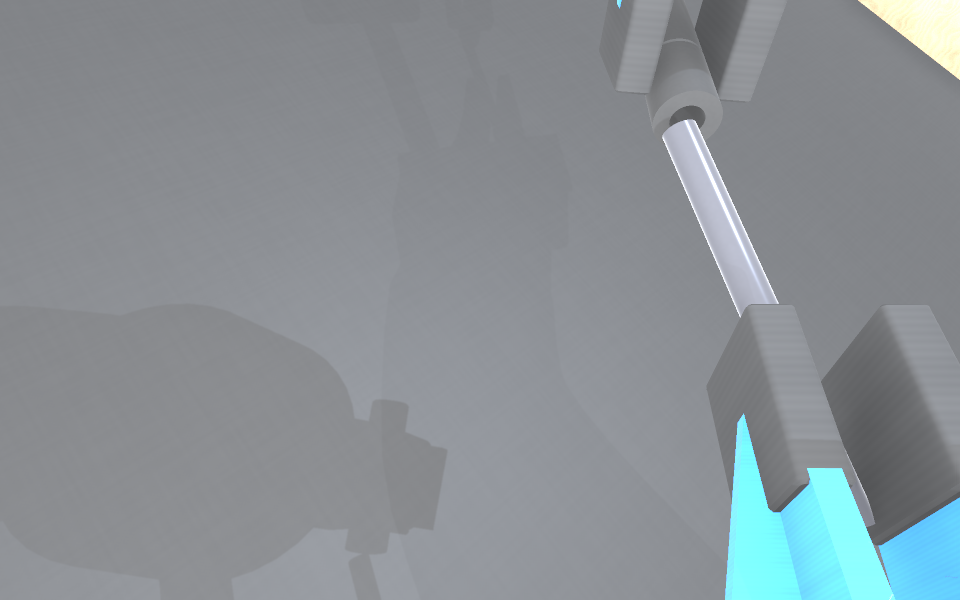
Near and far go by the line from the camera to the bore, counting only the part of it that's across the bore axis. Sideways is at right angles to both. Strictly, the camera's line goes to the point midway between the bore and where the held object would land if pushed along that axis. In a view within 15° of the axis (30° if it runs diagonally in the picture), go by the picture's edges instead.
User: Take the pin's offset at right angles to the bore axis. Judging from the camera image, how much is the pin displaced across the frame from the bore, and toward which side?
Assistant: 1.8 mm toward the left

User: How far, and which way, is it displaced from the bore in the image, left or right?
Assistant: 1.8 mm left

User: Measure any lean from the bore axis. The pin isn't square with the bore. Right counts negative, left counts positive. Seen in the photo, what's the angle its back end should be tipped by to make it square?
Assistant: 7.2°

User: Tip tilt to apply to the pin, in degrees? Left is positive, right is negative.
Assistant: -7.2°

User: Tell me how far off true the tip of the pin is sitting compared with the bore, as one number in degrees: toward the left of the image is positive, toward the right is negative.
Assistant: 7.2°

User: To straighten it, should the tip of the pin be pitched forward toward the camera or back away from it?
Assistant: The tip should be pitched back away from the camera.

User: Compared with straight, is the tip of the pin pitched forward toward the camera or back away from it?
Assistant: The tip is pitched forward toward the camera.
